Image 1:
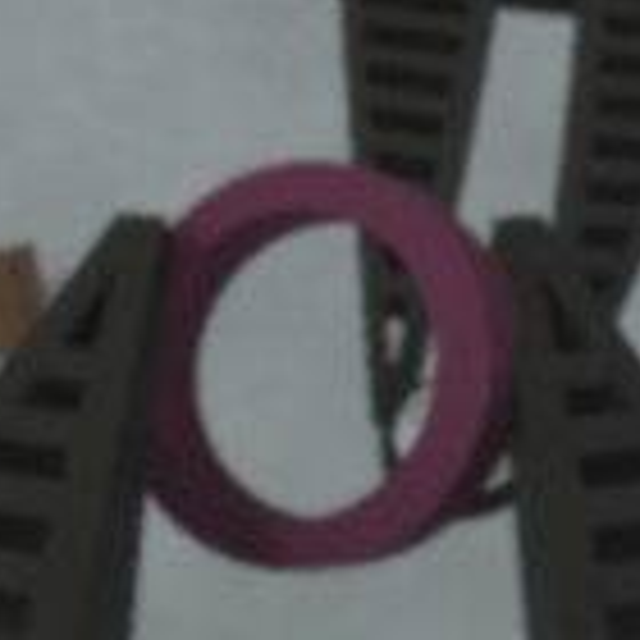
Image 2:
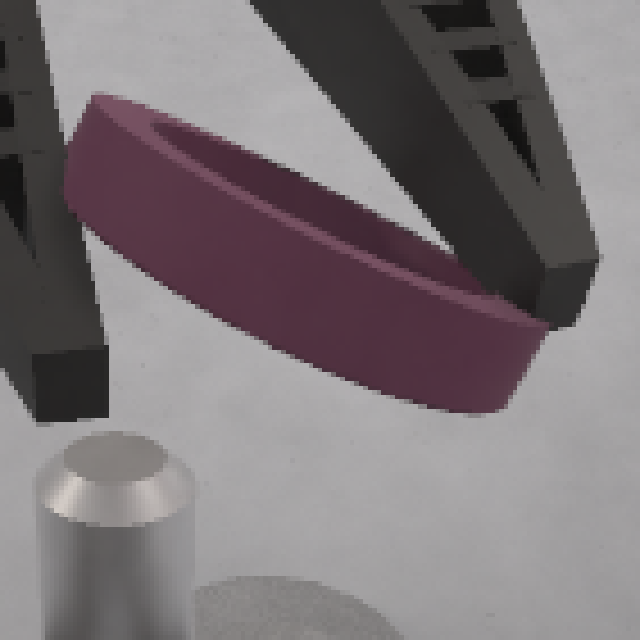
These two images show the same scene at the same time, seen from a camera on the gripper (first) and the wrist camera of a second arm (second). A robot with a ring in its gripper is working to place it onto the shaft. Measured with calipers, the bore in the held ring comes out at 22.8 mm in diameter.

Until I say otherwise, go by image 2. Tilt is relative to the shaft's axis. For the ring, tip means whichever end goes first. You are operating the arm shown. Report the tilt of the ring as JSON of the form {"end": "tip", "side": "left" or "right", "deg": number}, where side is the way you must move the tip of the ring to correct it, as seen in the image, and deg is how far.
{"end": "tip", "side": "right", "deg": 26}

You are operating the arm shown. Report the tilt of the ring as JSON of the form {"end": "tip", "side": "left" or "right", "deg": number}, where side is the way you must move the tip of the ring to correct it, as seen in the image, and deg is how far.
{"end": "tip", "side": "right", "deg": 26}

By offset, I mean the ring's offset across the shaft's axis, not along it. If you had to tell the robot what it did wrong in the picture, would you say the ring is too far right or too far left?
I'd say it's too far right.

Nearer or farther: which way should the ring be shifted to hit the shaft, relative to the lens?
Farther

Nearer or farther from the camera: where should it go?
farther

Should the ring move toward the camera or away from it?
away

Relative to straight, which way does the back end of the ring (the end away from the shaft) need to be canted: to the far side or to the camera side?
Camera side

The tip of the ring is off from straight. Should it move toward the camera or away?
away

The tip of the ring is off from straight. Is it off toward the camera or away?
toward
